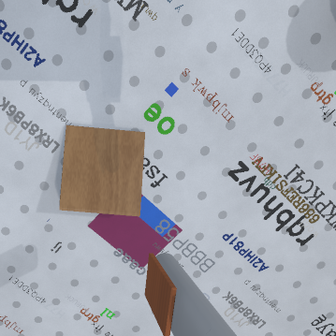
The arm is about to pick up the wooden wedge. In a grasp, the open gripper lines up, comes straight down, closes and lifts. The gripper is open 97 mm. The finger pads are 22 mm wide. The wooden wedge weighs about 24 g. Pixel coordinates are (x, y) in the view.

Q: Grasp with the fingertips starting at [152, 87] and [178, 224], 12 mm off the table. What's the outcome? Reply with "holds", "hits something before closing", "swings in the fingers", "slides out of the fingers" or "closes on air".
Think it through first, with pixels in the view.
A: Way in: clear.
Between the pads: nothing. They close 6 mm short of it.
Answer: closes on air
